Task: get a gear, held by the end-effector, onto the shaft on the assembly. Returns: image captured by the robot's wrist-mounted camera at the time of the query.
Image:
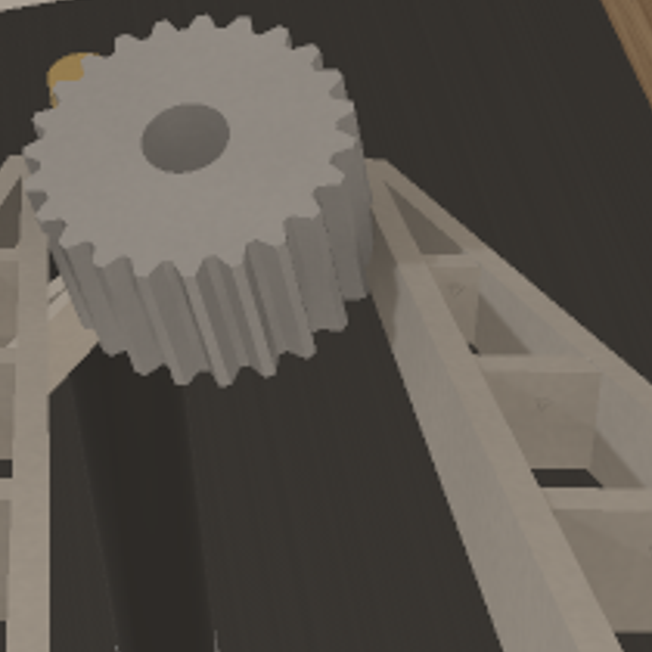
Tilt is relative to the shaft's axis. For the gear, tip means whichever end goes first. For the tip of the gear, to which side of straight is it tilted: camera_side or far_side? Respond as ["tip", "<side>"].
["tip", "far_side"]

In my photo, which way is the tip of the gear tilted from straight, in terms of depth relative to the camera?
Away from the camera

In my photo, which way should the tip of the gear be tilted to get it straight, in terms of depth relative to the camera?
Toward the camera

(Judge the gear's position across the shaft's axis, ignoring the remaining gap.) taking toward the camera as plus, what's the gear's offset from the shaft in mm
+30.3 mm

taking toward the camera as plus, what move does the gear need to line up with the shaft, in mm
-30.3 mm

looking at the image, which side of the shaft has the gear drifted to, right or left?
right

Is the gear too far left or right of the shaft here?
right

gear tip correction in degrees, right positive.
-8

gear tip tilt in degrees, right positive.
8

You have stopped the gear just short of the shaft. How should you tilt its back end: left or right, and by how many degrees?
Right, 8°
